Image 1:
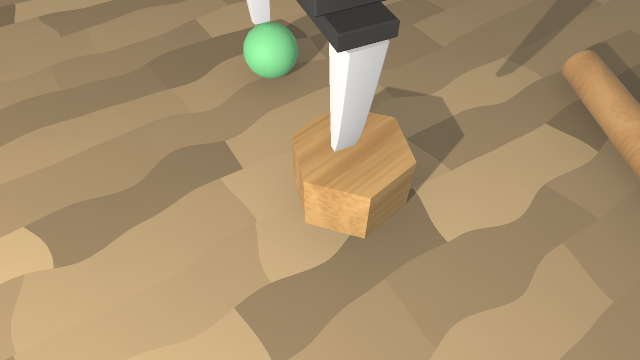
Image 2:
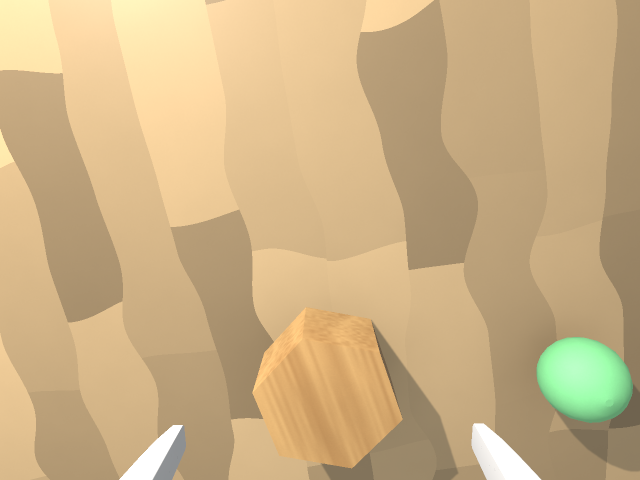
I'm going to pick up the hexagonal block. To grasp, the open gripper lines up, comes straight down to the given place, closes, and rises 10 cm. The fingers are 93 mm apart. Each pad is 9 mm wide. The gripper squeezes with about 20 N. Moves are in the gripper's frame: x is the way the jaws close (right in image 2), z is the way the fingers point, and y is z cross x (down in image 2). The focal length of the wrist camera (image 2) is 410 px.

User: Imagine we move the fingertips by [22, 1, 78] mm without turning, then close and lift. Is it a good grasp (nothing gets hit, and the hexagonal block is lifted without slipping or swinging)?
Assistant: No

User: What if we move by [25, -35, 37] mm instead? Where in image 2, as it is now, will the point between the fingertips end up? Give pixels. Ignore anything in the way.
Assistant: [391, 292]

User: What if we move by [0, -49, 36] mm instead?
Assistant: [326, 261]
